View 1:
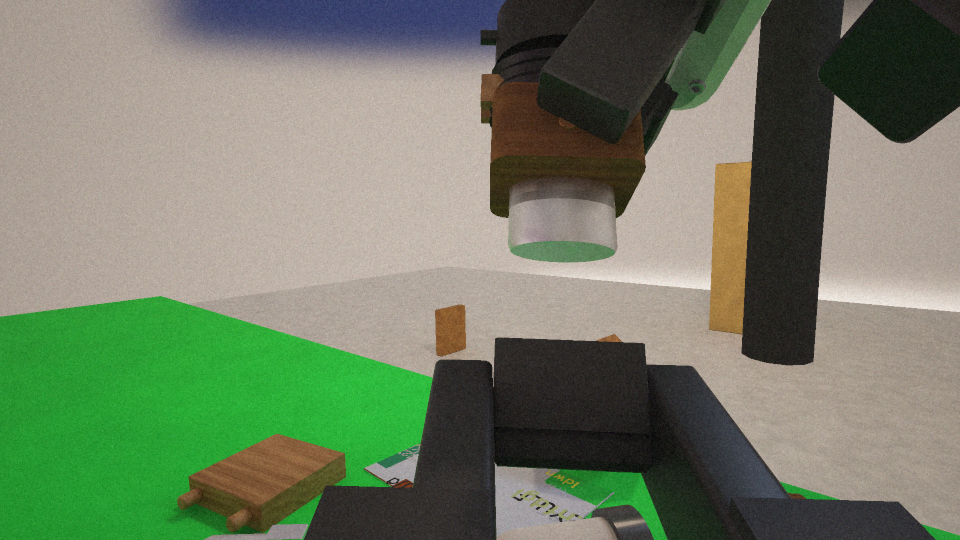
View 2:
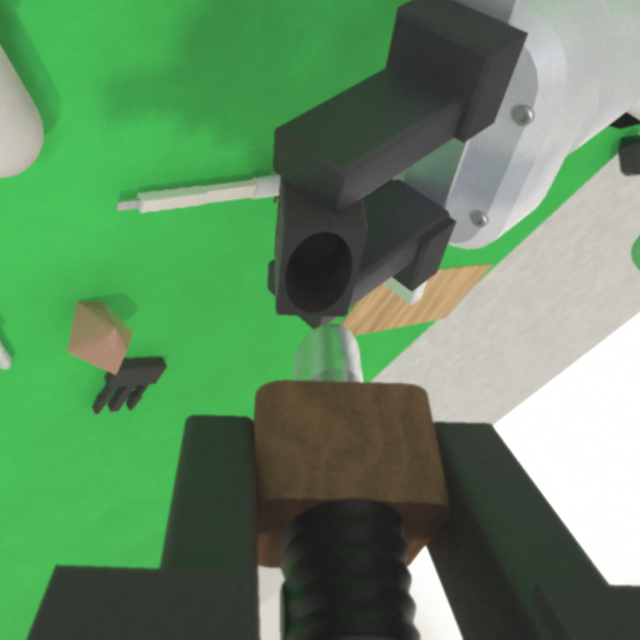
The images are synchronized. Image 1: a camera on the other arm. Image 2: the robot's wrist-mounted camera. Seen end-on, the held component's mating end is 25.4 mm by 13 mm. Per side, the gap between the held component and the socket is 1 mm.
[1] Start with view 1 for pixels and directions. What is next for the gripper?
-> It's lined up and straight, so slide it straight in.
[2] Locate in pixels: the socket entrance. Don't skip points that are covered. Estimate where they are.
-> (564, 350)
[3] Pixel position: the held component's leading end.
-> (562, 252)
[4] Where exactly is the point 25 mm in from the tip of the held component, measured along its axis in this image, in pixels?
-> (560, 161)
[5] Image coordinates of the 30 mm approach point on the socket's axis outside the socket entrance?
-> (561, 225)
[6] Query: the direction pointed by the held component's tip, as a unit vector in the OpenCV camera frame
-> [-0.05, 0.93, -0.37]
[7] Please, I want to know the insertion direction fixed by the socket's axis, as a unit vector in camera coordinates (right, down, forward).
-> [-0.05, 0.93, -0.37]
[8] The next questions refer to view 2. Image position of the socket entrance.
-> (318, 275)
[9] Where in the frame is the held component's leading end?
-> (325, 359)
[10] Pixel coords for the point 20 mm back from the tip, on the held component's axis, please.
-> (332, 449)
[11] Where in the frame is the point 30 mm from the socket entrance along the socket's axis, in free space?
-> (327, 388)
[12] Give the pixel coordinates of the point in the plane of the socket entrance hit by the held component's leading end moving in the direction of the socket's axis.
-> (318, 275)
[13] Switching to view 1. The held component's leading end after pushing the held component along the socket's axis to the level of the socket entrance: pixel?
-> (564, 350)
